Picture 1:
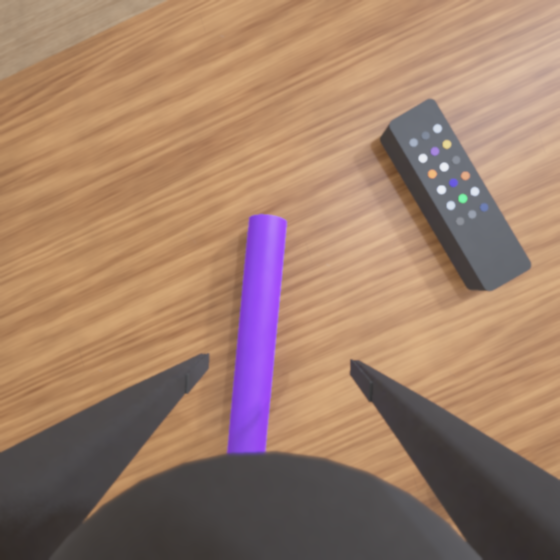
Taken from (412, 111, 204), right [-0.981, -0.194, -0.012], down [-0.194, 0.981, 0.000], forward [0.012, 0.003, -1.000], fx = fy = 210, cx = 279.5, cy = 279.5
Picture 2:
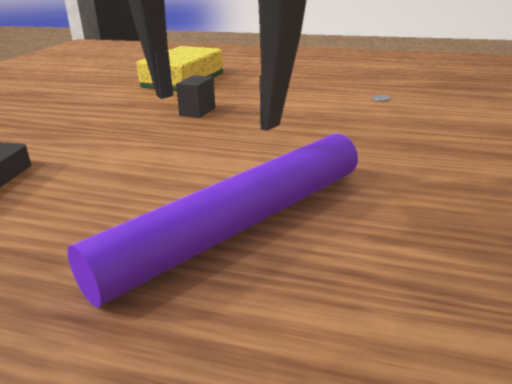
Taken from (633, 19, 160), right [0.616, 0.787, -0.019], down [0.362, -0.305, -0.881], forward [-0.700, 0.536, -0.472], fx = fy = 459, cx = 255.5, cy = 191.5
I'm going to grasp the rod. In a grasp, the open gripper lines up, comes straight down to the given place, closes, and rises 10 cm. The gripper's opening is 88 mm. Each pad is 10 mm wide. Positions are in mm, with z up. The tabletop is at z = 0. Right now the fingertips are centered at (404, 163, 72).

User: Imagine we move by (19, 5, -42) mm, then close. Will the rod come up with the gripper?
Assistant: No

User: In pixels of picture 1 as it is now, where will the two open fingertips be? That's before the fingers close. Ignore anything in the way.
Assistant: (203, 342) and (309, 346)
